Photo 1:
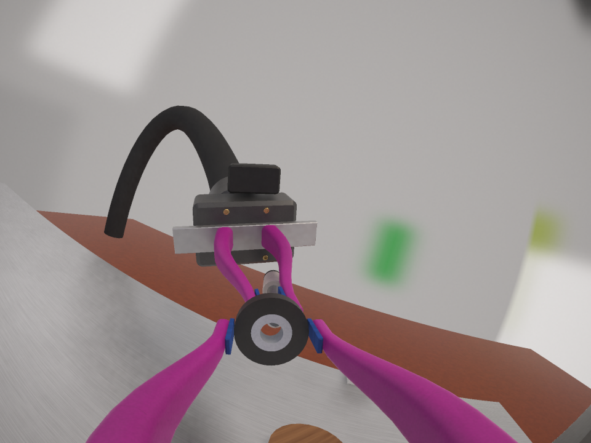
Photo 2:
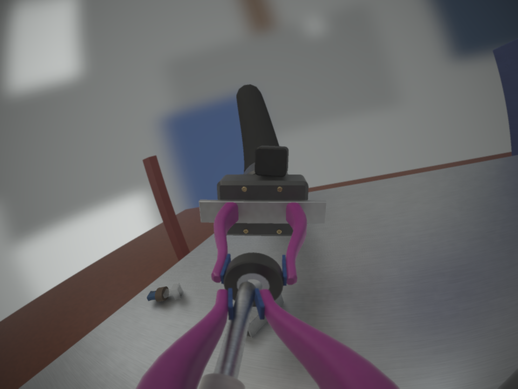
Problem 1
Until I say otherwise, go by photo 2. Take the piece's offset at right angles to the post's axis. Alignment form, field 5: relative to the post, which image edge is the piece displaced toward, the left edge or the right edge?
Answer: Right edge

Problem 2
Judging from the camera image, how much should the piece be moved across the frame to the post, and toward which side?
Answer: 3 mm toward the left

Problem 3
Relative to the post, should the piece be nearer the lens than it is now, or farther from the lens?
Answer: Nearer

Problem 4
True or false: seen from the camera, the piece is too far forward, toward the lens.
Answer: False

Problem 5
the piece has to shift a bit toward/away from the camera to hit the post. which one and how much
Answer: toward, 1 mm

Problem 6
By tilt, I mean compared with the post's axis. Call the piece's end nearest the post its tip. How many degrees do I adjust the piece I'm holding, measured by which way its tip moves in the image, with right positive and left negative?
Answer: -3°

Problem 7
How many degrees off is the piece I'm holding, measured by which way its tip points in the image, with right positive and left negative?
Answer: 3°
